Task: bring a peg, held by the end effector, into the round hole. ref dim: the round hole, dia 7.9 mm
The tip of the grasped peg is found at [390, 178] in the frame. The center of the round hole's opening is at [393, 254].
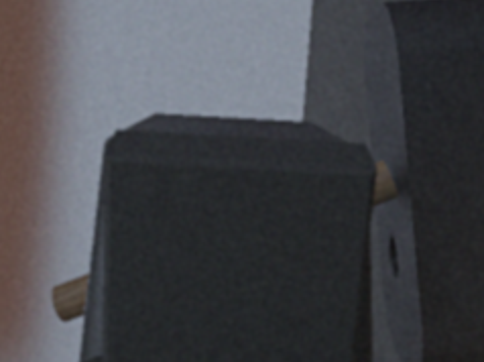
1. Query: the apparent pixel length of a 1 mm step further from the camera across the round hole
1.0

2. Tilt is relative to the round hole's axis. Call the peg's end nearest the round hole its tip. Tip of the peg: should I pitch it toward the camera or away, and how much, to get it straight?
Away, 8°

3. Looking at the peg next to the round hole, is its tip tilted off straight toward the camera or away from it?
Its tip is tilted off toward the camera.

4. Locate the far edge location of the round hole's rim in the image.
[389, 254]

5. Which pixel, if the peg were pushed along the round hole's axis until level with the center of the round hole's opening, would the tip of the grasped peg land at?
[397, 178]

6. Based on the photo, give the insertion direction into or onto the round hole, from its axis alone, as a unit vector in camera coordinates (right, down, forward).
[1.00, -0.07, -0.05]

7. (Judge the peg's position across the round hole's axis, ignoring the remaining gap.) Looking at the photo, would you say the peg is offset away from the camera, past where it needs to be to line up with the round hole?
No

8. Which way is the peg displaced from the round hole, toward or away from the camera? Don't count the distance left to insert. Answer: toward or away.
toward

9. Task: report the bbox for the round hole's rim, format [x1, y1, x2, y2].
[388, 234, 397, 275]

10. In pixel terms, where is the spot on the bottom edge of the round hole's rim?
[395, 275]

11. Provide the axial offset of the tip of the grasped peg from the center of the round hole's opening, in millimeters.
1.3 mm

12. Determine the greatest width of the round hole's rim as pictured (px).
41 px

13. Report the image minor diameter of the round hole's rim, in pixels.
8 px

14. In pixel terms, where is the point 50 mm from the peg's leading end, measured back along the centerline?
[143, 272]
